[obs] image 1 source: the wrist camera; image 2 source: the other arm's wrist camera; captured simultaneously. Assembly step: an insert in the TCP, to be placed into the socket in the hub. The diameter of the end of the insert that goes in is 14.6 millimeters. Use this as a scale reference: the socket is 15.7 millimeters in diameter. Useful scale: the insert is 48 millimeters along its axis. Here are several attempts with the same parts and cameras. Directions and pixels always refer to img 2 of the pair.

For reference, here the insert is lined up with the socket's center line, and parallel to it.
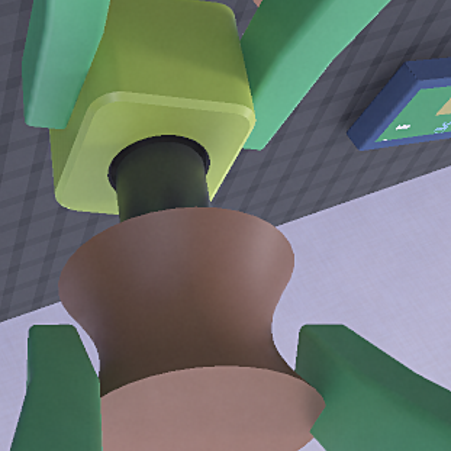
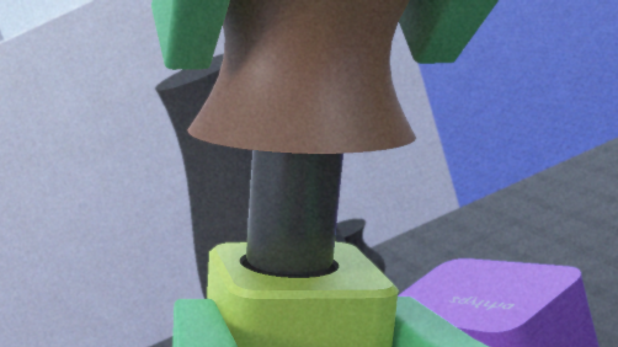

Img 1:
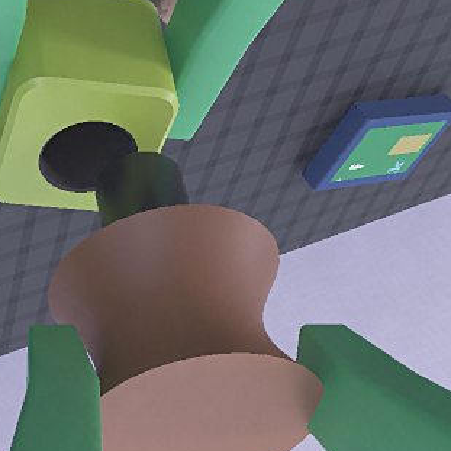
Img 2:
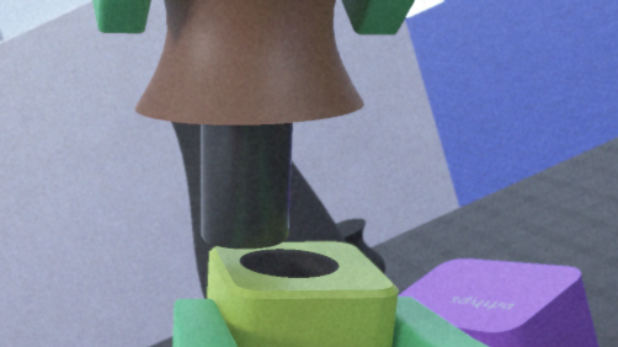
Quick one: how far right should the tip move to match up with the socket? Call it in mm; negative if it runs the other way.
8
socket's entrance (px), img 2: (288, 262)
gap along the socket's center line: 5 mm

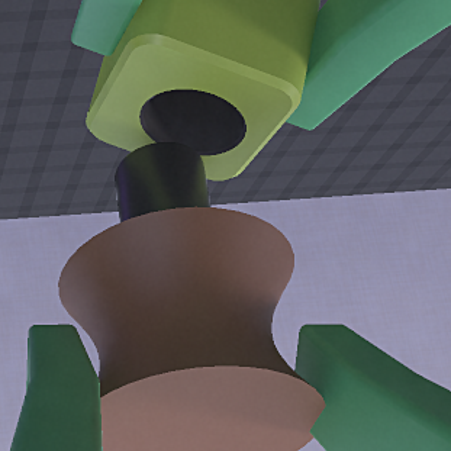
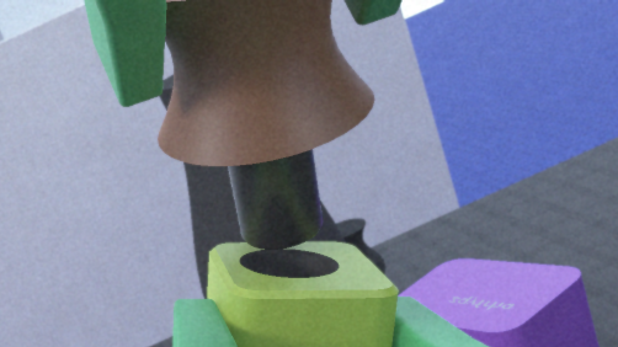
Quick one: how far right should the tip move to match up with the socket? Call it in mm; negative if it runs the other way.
2
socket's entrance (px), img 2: (288, 262)
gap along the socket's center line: 3 mm

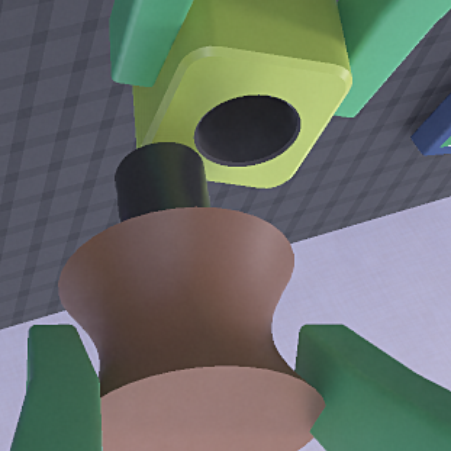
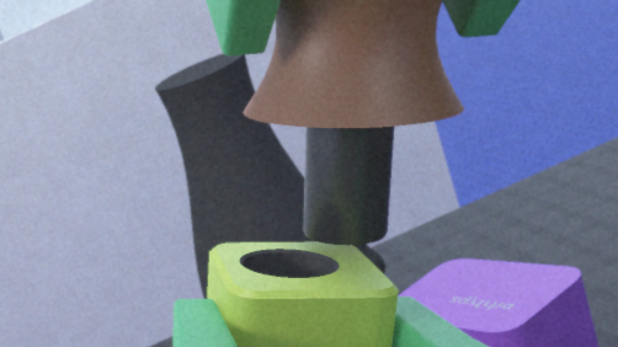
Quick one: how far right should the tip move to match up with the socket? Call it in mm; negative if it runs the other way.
-9
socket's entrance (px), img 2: (288, 262)
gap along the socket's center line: 2 mm

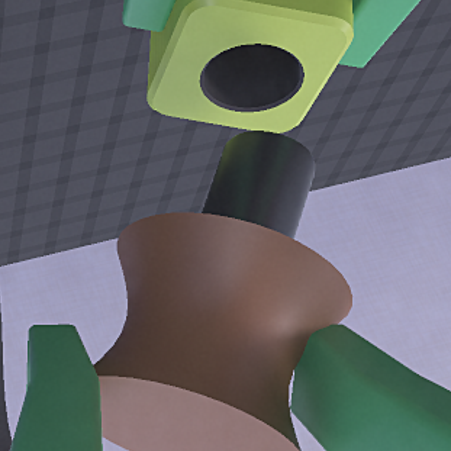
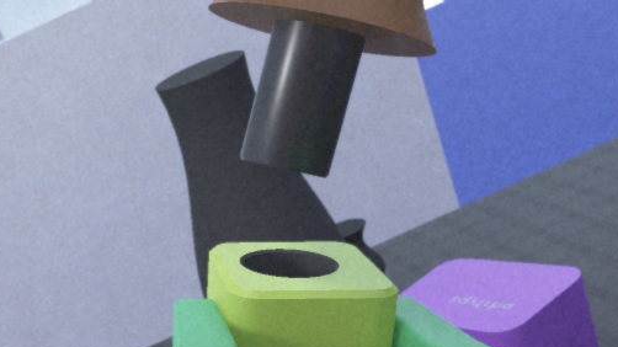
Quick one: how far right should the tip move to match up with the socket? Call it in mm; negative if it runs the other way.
2
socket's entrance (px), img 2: (288, 262)
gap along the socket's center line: 17 mm

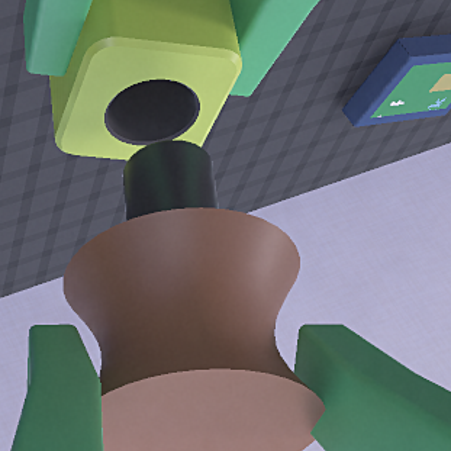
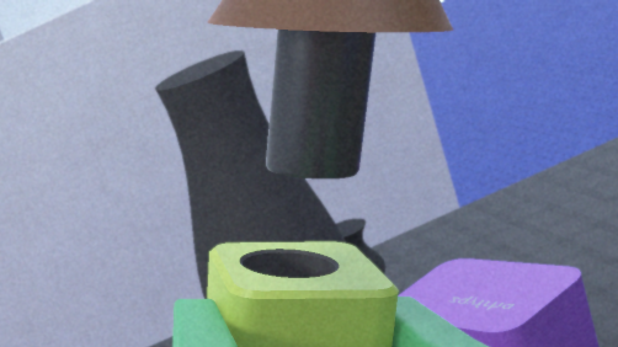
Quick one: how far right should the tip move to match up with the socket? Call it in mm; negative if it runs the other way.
-2
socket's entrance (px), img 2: (288, 262)
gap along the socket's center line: 17 mm
